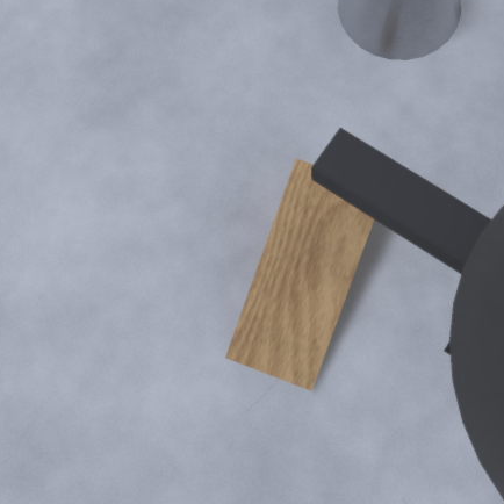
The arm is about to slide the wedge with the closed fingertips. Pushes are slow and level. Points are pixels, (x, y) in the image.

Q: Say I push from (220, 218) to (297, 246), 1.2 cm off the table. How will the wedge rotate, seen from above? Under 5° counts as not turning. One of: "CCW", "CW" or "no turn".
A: no turn

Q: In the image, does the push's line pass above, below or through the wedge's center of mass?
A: Through it

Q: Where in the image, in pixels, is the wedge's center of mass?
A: (313, 252)
